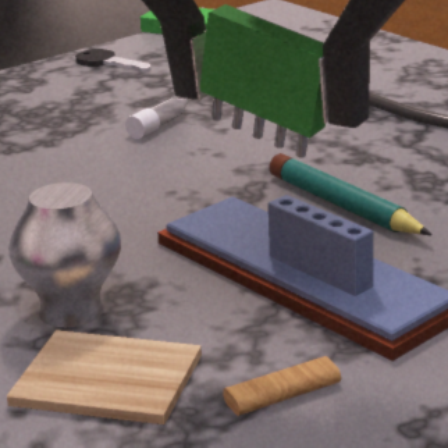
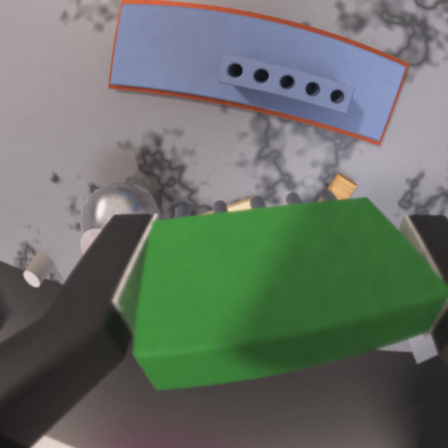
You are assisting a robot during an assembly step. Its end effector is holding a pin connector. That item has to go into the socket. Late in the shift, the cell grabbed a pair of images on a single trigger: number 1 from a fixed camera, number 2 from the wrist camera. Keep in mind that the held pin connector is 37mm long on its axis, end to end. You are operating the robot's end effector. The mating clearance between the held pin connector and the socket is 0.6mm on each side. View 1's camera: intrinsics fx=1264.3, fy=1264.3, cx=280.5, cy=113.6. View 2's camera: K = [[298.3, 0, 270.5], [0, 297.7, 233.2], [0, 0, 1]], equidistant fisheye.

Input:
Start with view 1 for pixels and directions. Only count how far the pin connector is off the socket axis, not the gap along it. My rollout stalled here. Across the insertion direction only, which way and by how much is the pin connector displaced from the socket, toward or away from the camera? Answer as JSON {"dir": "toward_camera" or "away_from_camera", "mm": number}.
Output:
{"dir": "toward_camera", "mm": 15}
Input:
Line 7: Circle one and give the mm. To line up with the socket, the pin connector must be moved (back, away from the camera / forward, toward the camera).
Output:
Back, away from the camera, 15 mm
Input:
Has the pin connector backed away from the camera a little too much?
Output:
No
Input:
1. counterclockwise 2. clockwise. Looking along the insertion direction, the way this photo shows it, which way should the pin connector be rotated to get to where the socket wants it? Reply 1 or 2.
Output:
2
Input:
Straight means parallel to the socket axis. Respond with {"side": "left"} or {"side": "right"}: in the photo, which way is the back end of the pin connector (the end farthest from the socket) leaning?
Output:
{"side": "right"}
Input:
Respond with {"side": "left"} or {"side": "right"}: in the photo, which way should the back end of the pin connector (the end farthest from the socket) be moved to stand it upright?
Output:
{"side": "left"}
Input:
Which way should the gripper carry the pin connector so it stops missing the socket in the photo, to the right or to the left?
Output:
It should carry it to the right.
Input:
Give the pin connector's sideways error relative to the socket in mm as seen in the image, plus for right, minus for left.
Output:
-19 mm
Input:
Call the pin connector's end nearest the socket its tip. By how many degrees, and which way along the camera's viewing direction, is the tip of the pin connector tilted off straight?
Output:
8° away from the camera
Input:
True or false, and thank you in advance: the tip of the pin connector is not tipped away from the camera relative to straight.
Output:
False
